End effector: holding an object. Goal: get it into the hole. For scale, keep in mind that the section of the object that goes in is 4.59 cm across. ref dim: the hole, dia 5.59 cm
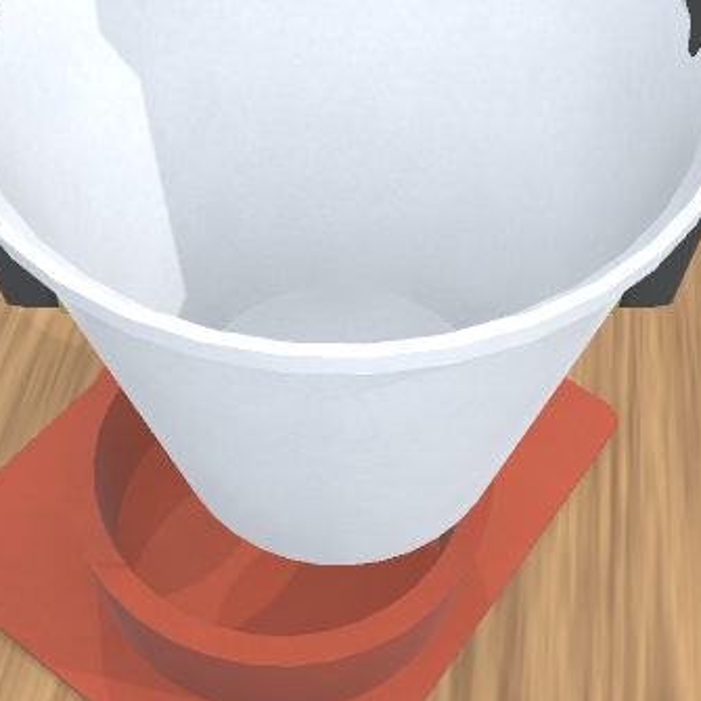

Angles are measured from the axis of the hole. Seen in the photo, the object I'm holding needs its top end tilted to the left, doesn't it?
No

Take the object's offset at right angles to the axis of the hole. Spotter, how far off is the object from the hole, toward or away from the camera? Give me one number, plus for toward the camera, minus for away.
-1.2 mm

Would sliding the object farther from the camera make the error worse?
Yes

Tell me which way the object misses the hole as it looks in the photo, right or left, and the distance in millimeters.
Right, 7.7 millimeters

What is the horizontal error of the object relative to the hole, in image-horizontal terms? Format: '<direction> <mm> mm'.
right 7.7 mm
